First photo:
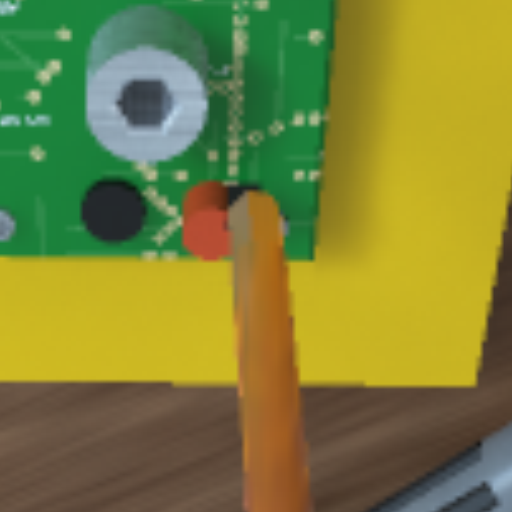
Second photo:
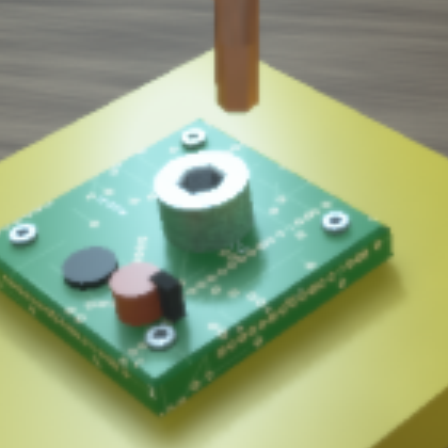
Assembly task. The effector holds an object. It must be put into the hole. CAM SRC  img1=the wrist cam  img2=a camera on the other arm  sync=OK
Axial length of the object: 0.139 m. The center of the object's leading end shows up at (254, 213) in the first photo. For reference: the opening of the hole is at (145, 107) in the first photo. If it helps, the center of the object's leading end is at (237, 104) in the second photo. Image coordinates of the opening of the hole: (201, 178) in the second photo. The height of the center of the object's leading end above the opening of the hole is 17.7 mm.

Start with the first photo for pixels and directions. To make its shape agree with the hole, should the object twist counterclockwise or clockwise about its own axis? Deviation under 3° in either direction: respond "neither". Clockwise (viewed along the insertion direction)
Counterclockwise
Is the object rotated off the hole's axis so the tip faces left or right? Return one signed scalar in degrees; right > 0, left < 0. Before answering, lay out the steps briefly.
Tip at (254, 213)
30 mm back along its center line: (268, 380)
If it were straight, that would be at (256, 410)
The difference has a component of 10.6 px right
At about 10.54 px/mm, that's 10.6 / 10.54 = 1.0 mm
Its rear end leans asin(1.0 / 30) = 2° that way, so its tip points left
Final answer: -2
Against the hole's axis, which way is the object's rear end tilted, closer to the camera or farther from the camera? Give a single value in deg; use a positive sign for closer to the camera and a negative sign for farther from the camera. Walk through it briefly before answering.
If it were straight, the object would be seen about 35° from end-on
It's seen about 29° from end-on
Its rear end leans 35 - 29 = 6° closer to the camera, so its tip points farther from the camera
Final answer: 6
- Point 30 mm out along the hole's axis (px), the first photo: (139, 286)
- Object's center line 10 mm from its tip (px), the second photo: (236, 36)
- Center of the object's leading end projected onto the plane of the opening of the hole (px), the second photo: (253, 212)
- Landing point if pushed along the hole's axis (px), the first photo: (253, 110)
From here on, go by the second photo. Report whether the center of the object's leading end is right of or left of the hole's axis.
Right
